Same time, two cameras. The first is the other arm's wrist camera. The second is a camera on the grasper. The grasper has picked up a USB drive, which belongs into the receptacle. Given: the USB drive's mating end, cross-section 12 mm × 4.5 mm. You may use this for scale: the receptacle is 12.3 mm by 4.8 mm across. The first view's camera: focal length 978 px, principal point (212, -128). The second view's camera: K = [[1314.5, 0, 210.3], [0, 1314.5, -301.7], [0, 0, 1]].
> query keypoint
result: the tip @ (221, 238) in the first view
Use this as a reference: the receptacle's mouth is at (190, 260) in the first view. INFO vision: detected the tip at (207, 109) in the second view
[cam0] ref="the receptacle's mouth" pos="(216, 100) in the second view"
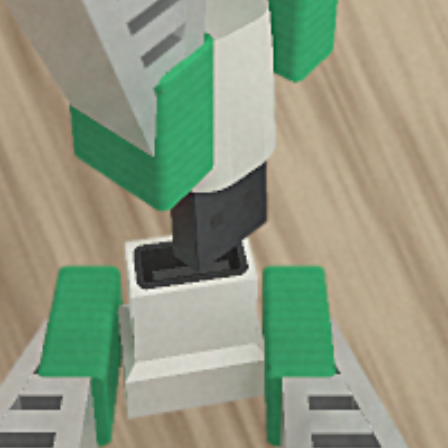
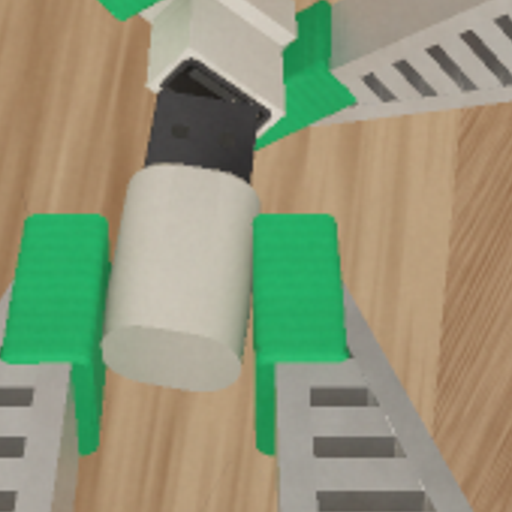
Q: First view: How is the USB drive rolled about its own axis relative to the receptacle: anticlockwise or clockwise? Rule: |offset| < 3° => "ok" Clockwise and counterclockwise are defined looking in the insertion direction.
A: Anticlockwise
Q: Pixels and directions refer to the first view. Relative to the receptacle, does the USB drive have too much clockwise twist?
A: No.
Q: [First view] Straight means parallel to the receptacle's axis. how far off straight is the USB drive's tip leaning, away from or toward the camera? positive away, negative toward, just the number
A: -10°
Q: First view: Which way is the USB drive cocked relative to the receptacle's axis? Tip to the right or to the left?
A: Right
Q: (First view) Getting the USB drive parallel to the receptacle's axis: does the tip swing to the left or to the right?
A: Left
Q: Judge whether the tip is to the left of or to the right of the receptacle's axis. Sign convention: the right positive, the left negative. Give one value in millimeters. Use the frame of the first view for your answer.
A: 4
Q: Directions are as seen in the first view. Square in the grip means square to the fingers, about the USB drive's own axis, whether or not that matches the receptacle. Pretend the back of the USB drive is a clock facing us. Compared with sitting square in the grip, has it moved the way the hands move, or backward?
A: It has moved the way the hands move, 7°.
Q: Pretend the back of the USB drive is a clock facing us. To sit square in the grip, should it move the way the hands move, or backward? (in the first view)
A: It should move backward, 7°.
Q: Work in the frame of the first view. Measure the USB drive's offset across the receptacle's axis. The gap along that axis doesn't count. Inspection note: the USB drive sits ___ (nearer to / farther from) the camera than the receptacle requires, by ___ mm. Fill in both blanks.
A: Nearer to, 2 mm
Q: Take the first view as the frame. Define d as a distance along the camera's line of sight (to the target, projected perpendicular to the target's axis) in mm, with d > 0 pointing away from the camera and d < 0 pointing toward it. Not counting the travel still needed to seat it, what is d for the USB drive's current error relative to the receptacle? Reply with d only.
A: -2
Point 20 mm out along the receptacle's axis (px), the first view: (188, 146)
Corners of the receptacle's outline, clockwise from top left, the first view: (139, 251), (234, 237), (241, 268), (143, 283)
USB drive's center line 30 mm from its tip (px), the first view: (210, 20)
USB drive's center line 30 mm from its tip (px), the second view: (171, 349)
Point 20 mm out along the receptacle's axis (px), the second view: (214, 225)
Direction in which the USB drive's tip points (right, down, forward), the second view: [0.11, -0.53, 0.84]
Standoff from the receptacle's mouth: 6 mm
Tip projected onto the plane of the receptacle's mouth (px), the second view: (207, 73)
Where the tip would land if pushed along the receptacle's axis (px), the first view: (221, 272)
